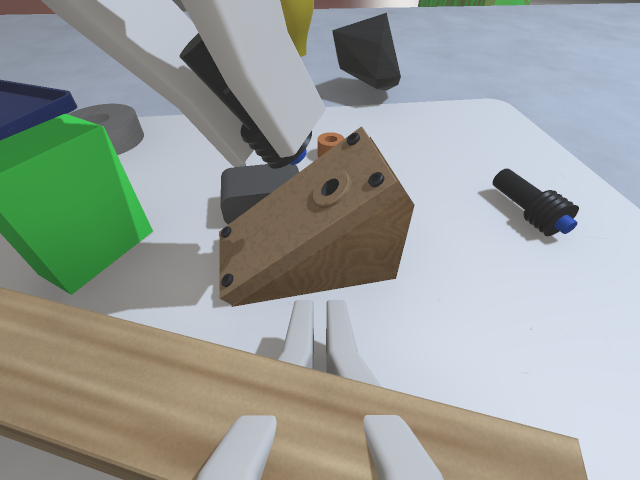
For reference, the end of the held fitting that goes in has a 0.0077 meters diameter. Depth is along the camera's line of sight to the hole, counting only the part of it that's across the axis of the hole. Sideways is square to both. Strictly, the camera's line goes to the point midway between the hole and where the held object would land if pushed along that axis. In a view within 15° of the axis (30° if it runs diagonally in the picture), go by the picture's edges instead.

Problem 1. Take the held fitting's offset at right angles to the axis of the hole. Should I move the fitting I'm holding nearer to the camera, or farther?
I should move it nearer.
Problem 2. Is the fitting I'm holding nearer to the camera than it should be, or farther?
It's farther than it should be.
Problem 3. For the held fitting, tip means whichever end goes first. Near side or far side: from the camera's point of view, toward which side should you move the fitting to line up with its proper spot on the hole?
Near side
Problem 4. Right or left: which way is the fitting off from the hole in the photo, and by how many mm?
Left, 1.1 mm
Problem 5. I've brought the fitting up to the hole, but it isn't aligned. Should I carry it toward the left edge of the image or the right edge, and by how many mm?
The right edge, 1.1 mm
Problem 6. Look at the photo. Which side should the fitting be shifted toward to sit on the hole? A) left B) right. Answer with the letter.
B
